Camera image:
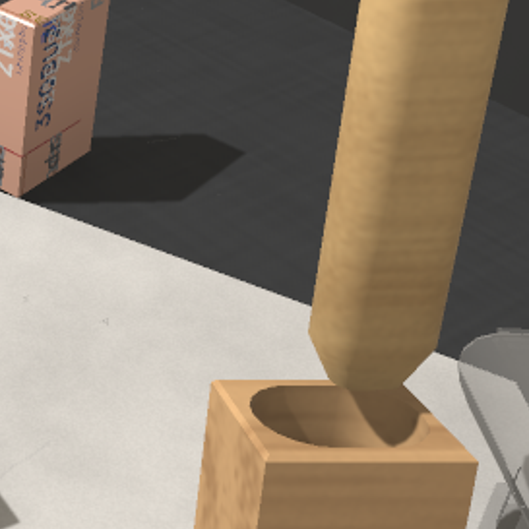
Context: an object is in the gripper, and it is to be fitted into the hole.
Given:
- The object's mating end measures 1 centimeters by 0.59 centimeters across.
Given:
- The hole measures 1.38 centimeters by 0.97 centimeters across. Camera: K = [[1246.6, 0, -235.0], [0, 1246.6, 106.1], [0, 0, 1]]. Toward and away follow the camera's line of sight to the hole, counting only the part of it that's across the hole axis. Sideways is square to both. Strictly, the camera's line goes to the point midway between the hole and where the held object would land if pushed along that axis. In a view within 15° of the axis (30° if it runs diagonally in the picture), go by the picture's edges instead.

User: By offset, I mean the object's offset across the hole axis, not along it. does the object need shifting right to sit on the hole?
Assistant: no
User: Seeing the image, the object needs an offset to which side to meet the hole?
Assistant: The left
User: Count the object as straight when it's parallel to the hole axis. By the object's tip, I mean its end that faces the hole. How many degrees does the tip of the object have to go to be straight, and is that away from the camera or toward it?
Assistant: 7°, toward the camera
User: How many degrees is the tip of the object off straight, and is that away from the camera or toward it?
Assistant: 7°, away from the camera
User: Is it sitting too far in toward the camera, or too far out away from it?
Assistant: Too far out away from it
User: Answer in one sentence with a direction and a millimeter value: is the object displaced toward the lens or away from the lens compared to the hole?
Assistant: It is displaced 4.2 mm away from the lens.
